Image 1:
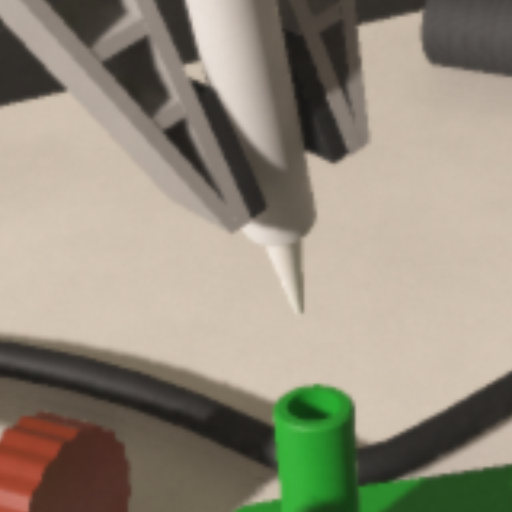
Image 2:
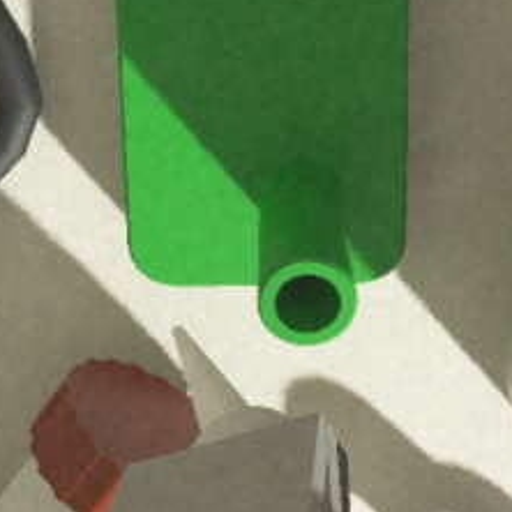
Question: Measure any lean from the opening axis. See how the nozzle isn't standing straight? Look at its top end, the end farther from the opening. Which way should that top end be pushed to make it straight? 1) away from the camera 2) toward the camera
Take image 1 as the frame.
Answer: 1
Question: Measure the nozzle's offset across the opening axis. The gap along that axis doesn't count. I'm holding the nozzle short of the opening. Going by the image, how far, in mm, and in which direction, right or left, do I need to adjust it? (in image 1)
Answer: 1 mm, right
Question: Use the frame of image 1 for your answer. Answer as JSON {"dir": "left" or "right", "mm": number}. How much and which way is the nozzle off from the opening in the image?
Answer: {"dir": "left", "mm": 1}
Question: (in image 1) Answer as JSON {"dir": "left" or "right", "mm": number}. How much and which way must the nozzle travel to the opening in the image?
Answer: {"dir": "right", "mm": 1}
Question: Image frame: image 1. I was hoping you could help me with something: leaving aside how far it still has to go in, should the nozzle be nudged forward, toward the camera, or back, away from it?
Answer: forward
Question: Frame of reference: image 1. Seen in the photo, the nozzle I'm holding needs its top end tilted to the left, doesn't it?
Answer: No
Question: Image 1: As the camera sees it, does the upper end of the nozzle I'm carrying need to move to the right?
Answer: Yes
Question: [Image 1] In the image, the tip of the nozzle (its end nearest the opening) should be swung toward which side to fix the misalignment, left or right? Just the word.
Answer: left
